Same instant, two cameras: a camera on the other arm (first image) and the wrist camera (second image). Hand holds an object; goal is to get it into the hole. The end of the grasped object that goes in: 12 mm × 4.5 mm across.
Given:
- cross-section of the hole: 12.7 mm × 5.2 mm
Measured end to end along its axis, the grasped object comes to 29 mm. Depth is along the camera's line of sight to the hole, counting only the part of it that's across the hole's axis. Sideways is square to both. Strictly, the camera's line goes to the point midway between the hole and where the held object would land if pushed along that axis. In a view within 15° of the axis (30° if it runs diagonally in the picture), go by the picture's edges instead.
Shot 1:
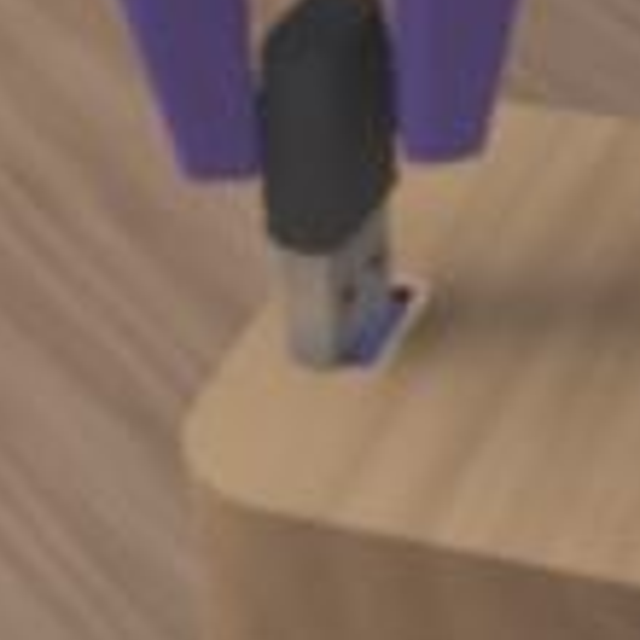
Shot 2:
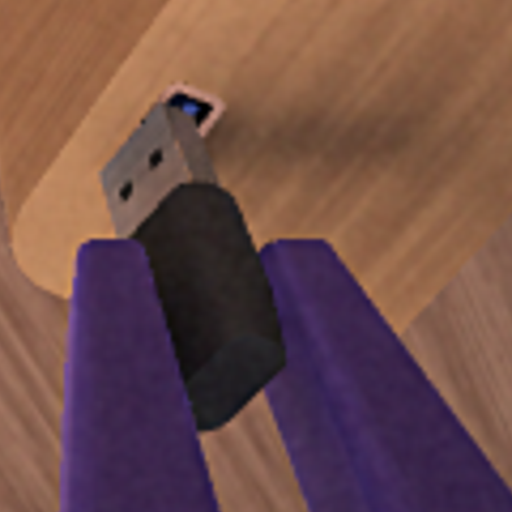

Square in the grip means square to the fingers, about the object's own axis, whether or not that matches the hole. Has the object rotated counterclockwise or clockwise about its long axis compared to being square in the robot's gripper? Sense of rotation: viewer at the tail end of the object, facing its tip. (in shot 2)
clockwise

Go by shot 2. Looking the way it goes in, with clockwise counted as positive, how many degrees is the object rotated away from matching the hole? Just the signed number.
+5

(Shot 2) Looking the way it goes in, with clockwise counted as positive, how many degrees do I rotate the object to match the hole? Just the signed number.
-5

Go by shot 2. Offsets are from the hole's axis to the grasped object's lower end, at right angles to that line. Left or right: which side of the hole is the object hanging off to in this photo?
left

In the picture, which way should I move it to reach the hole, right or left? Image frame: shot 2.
right
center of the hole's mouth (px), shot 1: (365, 324)
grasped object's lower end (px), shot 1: (341, 329)
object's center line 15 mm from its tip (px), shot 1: (331, 177)
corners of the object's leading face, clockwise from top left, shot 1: (348, 286), (395, 297), (334, 373), (285, 362)
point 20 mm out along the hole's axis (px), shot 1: (354, 119)
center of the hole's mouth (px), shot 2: (164, 138)
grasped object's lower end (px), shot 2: (145, 144)
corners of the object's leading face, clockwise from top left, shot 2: (161, 99), (194, 115), (129, 187), (97, 172)
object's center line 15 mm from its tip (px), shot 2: (181, 254)
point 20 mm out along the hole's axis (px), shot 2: (218, 290)
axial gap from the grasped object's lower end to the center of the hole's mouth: 0.2 mm
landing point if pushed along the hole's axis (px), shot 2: (144, 143)
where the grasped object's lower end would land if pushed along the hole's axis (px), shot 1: (341, 330)
